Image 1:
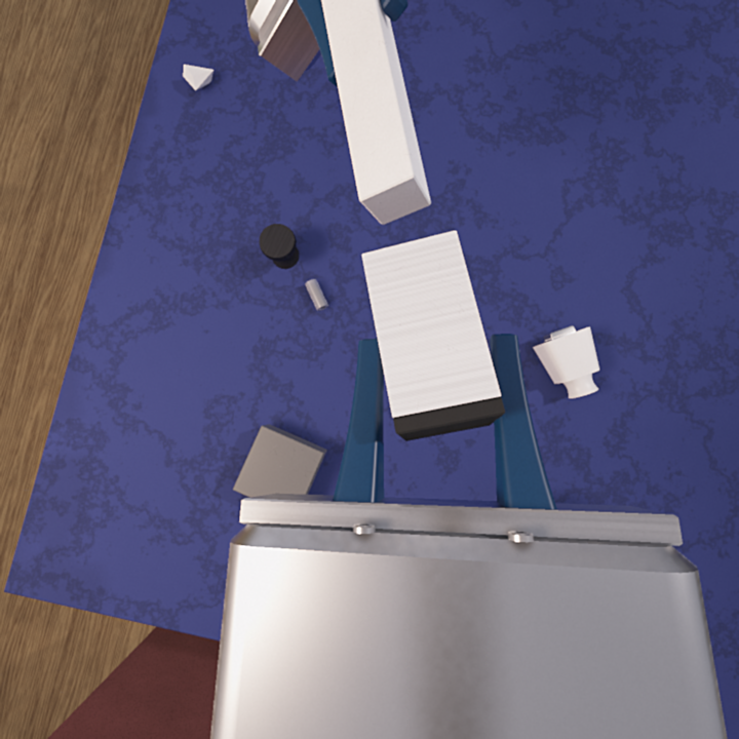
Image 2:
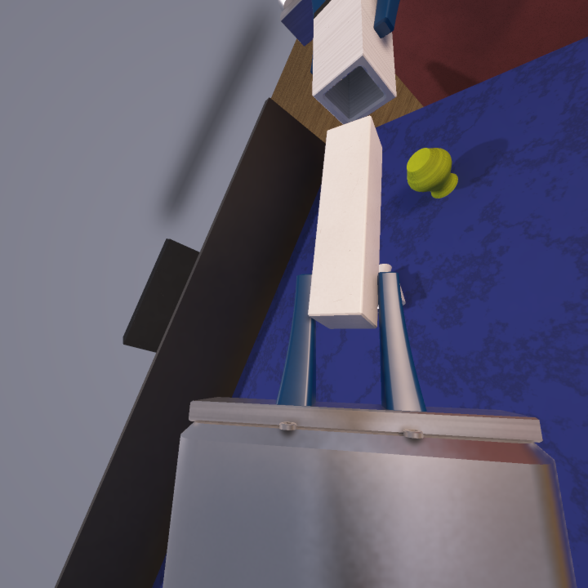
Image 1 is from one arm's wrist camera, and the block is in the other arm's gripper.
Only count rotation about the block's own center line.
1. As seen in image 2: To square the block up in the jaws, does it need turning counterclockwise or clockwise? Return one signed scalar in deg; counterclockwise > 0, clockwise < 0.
-19.7
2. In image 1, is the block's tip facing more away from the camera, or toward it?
Toward
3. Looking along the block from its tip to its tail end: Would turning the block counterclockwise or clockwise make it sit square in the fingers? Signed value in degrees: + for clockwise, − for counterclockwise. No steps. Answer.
-19.7
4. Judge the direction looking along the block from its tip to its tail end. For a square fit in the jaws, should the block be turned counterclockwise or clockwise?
Counterclockwise
